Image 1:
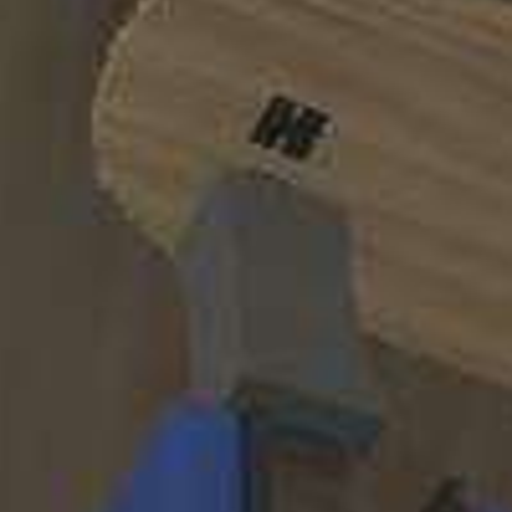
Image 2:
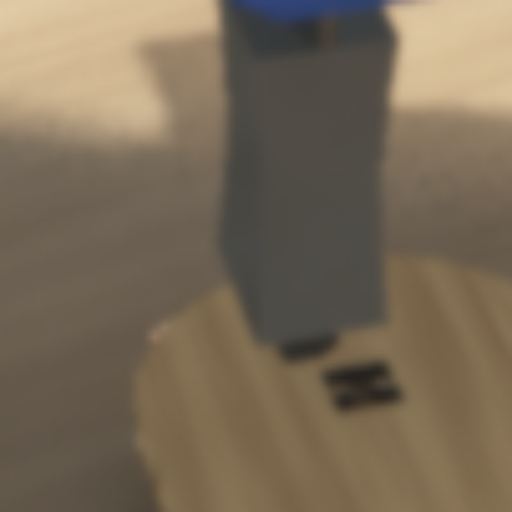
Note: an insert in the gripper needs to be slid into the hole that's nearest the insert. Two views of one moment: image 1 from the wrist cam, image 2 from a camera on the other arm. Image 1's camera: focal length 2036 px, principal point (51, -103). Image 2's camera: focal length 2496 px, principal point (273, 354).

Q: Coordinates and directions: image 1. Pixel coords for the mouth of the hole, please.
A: (288, 128)

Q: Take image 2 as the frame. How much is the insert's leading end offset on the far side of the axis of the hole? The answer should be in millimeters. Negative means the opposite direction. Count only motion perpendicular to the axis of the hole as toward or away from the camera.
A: +0.1

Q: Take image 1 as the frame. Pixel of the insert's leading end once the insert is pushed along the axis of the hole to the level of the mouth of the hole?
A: (252, 161)

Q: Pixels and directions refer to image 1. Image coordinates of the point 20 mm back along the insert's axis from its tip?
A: (276, 358)

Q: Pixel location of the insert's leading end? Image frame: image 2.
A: (300, 351)

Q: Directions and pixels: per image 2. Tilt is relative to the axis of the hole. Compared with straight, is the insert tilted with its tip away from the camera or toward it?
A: It's tilted with its tip away from the camera.

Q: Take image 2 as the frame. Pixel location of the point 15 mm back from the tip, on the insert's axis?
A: (302, 174)

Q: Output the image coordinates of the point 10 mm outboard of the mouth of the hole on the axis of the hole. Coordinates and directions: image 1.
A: (292, 203)

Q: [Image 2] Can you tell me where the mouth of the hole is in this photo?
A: (362, 385)

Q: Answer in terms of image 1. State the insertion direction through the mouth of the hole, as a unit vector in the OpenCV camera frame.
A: [0.07, -0.45, 0.89]

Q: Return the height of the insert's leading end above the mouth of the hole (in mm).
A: 2.9

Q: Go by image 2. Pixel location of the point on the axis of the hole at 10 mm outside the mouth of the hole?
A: (363, 265)

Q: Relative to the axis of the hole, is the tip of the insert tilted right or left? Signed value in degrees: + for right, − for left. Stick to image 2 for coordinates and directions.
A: -1

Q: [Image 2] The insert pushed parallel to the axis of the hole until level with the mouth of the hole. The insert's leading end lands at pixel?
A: (300, 384)

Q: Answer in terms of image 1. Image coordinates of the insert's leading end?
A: (253, 182)

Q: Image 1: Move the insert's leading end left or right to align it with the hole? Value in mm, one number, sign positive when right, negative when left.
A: +2.9

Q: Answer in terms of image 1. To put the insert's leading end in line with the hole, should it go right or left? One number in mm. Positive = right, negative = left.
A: +2.9

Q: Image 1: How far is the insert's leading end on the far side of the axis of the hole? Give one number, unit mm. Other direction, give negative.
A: +3.0

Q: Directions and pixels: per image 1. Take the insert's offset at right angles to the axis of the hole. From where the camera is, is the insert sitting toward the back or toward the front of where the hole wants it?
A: back
